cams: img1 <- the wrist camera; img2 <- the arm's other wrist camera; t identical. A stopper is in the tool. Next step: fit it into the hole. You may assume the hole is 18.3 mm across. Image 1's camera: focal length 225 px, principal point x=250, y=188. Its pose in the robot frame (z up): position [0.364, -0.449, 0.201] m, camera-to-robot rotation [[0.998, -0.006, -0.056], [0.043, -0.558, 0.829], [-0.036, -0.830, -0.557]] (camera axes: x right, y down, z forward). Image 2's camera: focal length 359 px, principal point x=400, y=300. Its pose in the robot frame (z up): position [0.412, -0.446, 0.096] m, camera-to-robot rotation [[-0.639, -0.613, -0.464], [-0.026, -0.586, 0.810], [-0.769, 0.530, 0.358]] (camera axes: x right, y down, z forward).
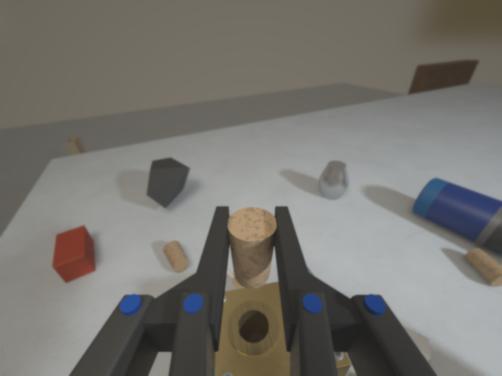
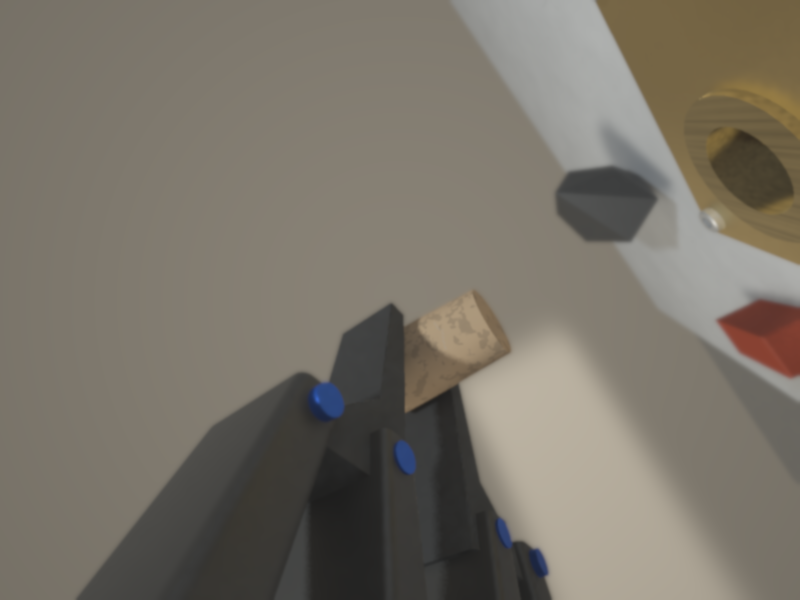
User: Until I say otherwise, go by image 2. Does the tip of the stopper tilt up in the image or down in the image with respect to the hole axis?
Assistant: down

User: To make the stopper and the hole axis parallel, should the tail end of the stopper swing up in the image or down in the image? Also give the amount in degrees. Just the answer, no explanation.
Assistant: 1.6° down

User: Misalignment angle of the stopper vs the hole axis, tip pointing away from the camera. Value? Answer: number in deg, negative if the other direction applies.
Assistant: 1.3

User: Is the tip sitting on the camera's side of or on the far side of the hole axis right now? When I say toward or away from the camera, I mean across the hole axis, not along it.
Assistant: camera's side

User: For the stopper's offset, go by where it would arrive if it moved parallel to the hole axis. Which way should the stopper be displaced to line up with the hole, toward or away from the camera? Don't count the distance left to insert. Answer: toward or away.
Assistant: away

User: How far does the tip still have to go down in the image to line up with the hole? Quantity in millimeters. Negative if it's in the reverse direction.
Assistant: 0.2
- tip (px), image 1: x=251, y=272
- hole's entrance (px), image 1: x=253, y=325
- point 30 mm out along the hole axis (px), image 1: x=251, y=296
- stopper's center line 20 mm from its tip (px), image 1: x=252, y=241
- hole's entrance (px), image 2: x=745, y=171
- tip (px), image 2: x=492, y=320
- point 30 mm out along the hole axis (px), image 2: x=582, y=267
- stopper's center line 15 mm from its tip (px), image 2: x=436, y=351
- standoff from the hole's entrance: 51.3 mm
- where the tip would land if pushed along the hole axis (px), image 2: x=747, y=168
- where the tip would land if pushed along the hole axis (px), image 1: x=254, y=326
